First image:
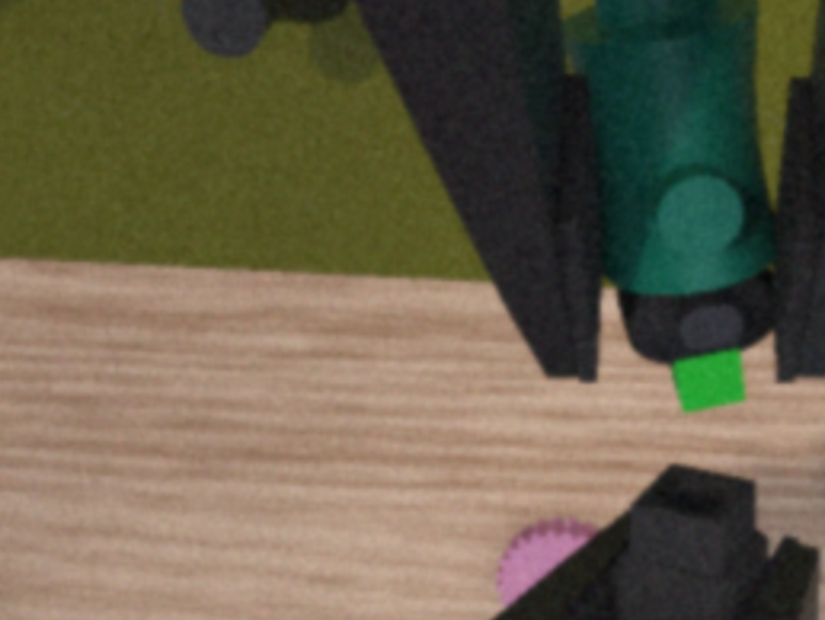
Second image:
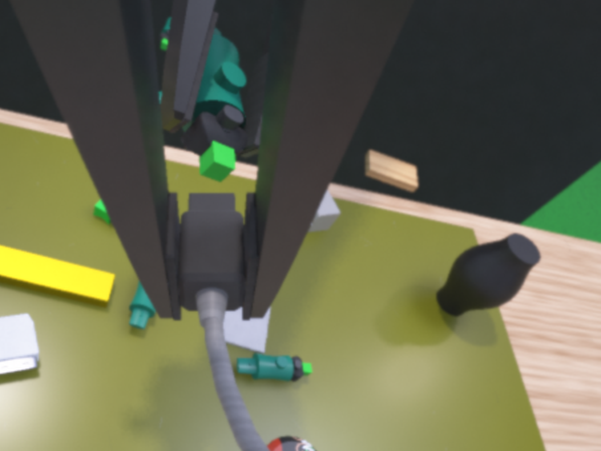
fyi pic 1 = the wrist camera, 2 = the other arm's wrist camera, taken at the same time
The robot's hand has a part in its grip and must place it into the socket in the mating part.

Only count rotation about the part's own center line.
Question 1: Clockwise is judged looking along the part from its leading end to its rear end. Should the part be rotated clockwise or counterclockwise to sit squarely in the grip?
counterclockwise
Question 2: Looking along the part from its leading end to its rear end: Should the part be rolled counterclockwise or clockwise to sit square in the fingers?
counterclockwise
